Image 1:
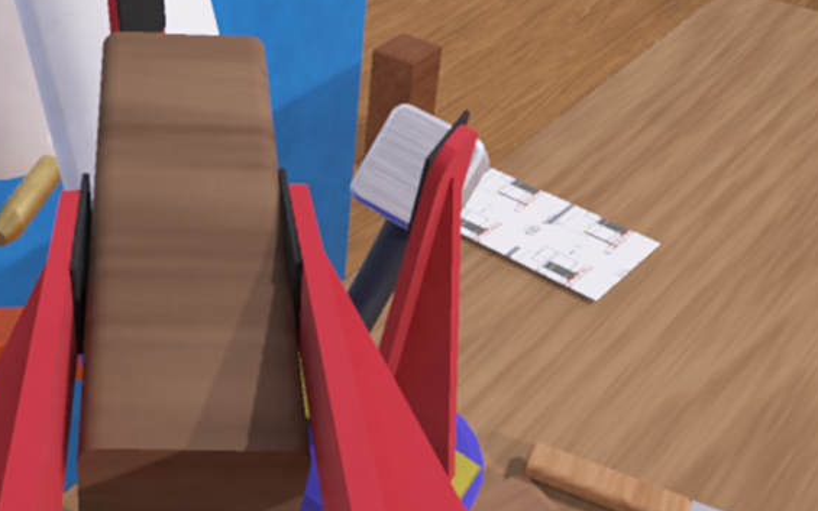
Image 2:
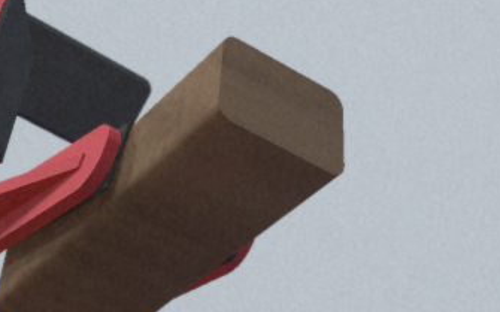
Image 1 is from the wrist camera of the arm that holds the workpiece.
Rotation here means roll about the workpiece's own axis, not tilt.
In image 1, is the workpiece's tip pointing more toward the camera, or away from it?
away
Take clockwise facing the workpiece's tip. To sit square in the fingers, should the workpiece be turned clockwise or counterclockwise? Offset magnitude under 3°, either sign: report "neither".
clockwise
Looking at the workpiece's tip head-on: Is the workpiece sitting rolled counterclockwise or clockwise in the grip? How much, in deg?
counterclockwise, 4.3°
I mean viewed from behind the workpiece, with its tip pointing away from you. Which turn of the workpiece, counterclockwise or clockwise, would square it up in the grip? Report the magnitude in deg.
counterclockwise, 4.3°
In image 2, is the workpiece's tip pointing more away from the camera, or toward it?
toward
